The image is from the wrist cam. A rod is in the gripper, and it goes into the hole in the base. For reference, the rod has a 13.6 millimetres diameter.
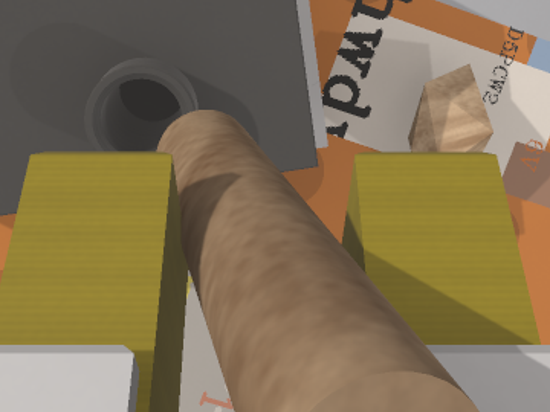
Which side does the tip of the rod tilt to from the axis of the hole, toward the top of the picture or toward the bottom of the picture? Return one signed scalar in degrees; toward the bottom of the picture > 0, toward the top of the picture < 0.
-0.8
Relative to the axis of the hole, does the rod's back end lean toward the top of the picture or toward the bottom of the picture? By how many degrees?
down, 0.8°
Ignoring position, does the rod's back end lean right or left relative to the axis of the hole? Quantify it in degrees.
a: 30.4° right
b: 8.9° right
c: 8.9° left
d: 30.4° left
b
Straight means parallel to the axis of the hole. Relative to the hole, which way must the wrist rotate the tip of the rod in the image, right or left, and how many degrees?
Right, 8.9 degrees
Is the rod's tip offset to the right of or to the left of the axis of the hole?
right
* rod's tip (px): [204, 157]
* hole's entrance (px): [140, 120]
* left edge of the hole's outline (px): [99, 120]
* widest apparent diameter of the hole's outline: 82 px
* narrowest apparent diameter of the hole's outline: 79 px
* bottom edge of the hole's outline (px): [141, 160]
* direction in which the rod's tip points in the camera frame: [-0.22, -0.13, 0.97]
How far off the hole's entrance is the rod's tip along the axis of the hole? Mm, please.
Hard to tell from nearly end-on: about 22 to 37 mm. A look from the side would settle it.
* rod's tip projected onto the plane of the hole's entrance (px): [205, 119]
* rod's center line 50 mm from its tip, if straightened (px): [200, 323]
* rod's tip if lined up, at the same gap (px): [125, 158]
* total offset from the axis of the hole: 11.0 mm
